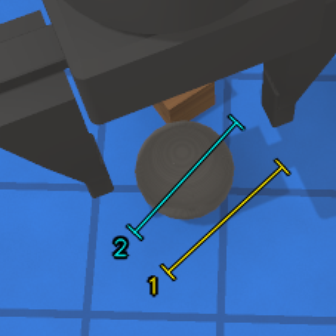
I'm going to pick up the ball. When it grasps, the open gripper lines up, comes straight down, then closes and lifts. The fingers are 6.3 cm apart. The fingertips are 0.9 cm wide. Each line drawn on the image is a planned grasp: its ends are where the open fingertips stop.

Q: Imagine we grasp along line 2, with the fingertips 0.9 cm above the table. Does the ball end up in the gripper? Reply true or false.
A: true
